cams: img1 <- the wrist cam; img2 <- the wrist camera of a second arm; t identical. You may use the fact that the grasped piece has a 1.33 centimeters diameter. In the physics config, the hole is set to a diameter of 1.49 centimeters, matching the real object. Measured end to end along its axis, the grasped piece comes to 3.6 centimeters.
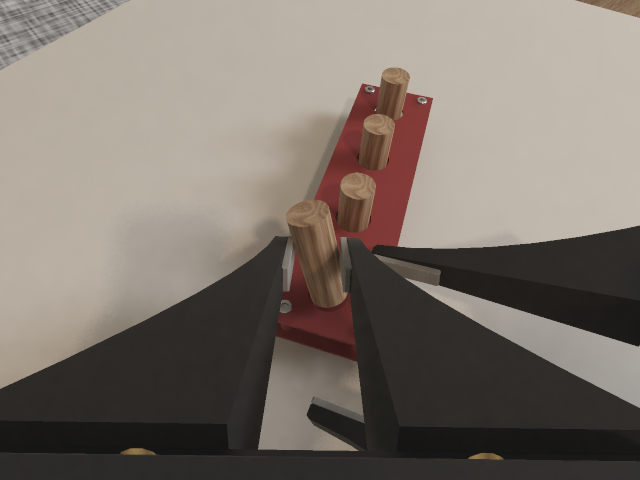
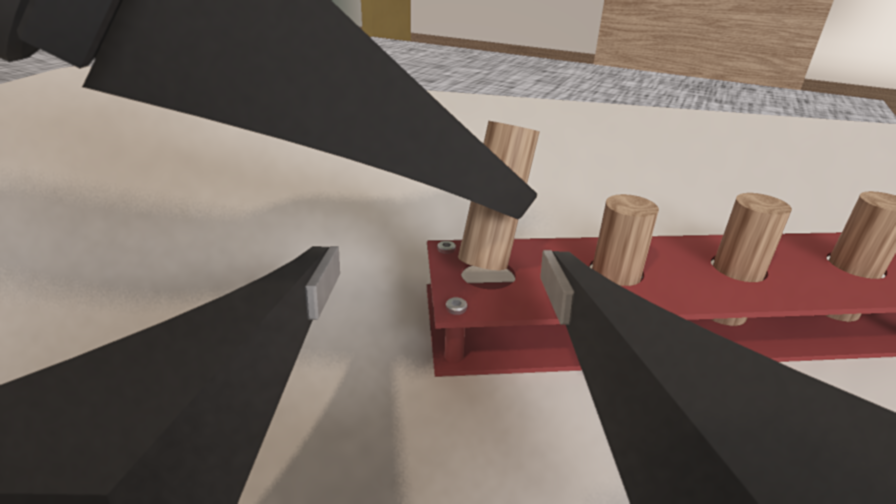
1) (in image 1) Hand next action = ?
Tilt the grasped piece's top 14° right and 15° to the near side, pivoting on its leading end. Shift the grasped piece 2 mm to the far side. Then guide it straight in.
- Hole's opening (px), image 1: (328, 292)
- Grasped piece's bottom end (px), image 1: (329, 293)
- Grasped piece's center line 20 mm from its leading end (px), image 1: (318, 252)
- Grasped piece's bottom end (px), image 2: (482, 262)
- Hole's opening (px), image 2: (488, 273)
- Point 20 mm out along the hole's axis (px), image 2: (493, 207)
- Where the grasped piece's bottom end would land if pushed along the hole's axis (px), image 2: (481, 275)
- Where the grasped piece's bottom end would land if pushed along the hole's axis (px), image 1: (328, 298)
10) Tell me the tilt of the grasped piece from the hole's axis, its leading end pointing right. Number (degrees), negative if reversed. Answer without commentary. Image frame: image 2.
-8
